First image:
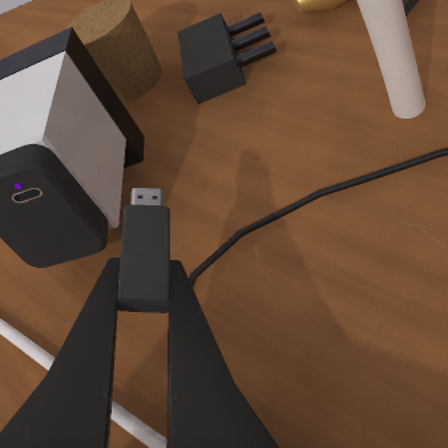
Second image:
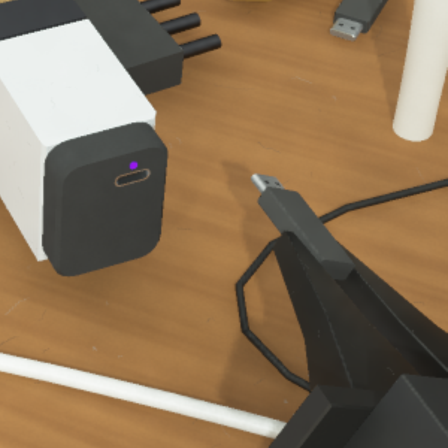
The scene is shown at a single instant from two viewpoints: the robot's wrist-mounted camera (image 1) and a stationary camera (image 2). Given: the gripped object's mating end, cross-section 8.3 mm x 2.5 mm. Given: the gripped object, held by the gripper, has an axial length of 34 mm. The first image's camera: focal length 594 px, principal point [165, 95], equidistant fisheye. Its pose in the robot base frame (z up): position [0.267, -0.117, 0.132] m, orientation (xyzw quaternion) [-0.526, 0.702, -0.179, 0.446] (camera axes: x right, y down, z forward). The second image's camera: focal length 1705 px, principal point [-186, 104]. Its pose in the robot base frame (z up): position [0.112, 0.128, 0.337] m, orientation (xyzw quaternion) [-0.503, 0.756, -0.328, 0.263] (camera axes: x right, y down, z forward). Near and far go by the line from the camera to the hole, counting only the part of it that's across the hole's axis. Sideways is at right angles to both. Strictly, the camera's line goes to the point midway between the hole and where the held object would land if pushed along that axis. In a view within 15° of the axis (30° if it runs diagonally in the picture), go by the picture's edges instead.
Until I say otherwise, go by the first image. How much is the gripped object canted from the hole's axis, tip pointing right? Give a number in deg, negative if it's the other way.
0

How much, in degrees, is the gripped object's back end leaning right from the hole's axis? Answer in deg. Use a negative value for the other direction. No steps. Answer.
0

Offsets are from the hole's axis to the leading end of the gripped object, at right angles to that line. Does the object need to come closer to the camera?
No.

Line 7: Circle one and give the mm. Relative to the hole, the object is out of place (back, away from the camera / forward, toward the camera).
Forward, toward the camera, 15 mm

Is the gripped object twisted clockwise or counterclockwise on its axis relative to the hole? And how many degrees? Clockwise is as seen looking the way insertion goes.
Clockwise, 29°

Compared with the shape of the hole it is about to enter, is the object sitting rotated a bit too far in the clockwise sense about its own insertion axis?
Yes

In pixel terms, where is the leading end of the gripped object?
[147, 191]

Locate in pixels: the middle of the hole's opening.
[26, 195]

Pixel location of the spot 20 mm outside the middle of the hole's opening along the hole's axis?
[13, 253]

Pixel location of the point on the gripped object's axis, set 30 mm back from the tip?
[143, 290]

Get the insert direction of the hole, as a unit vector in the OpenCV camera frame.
[0.01, -0.60, 0.80]

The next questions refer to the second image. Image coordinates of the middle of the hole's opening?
[132, 177]

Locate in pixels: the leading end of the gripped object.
[263, 178]

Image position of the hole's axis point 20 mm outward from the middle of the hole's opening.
[168, 230]

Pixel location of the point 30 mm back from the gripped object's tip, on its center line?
[324, 258]

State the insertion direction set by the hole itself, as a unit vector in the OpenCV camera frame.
[-0.30, -0.60, 0.74]

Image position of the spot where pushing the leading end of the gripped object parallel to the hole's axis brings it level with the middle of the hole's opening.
[252, 164]

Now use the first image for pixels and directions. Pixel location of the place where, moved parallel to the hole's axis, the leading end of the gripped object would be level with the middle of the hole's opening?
[148, 175]

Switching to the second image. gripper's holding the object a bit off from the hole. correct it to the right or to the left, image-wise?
to the left
